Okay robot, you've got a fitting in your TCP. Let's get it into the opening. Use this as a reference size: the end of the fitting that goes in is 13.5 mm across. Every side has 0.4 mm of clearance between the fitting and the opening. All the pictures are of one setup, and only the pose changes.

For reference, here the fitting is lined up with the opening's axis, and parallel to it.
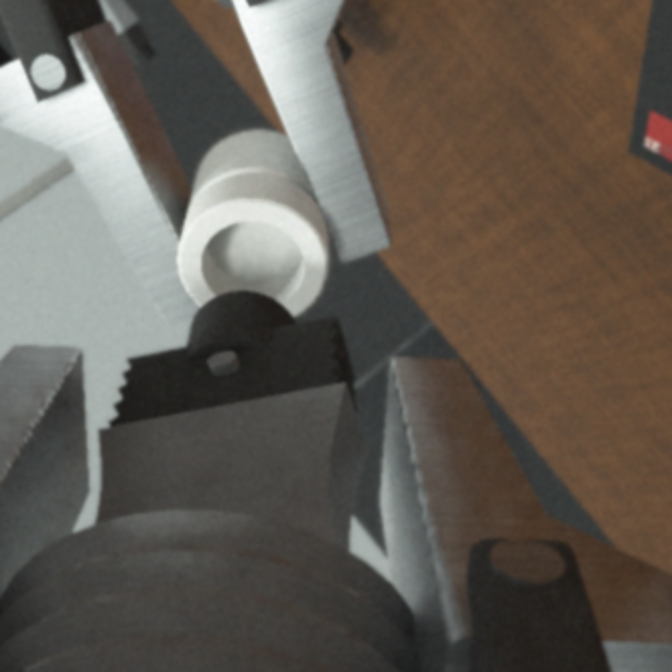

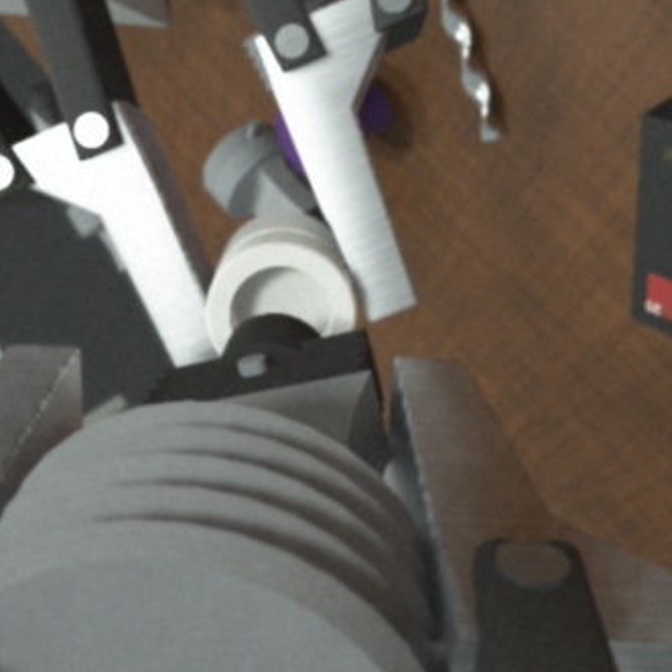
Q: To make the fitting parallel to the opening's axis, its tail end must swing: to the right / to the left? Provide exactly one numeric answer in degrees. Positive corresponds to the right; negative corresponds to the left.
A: 4.2

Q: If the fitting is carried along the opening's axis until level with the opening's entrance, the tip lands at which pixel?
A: [280, 329]

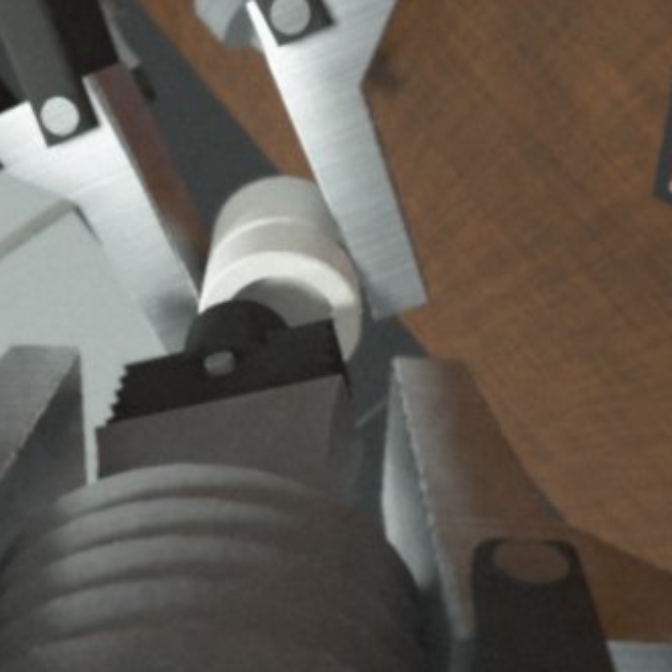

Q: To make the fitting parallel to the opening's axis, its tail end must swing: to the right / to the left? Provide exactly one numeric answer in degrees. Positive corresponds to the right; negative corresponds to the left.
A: -0.2

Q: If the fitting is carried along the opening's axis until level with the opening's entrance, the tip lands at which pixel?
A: [242, 330]

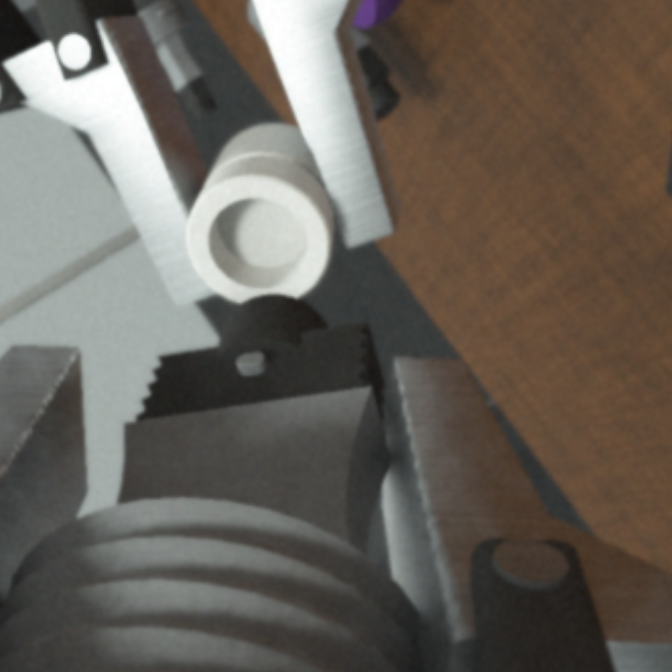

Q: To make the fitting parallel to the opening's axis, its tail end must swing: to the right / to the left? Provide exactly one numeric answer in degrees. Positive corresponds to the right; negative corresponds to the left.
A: -1.3

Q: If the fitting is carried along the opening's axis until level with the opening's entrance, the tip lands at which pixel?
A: [294, 262]

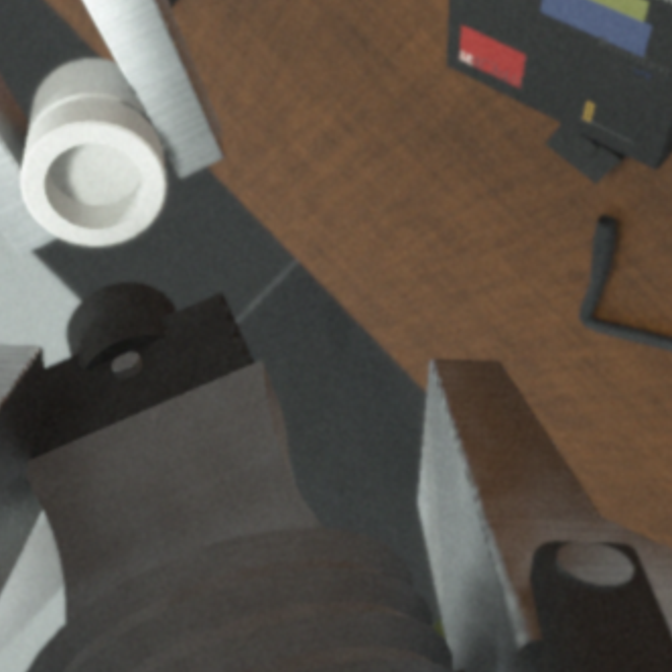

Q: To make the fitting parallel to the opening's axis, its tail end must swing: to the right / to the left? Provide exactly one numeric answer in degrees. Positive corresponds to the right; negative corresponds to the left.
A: -11.2

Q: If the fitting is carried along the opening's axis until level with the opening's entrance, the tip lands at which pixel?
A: [120, 199]
